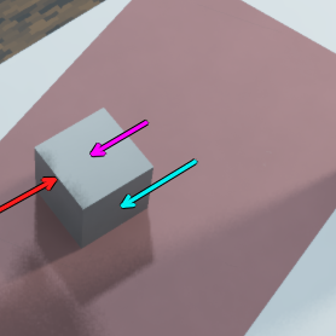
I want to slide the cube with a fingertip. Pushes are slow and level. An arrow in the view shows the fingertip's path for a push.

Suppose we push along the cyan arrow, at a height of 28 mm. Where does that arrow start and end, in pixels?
From (194, 161) to (122, 205)

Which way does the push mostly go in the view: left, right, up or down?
left

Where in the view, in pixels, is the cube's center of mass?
(92, 178)

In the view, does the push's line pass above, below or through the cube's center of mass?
Below it

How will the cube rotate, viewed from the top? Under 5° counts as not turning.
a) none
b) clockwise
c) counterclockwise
b
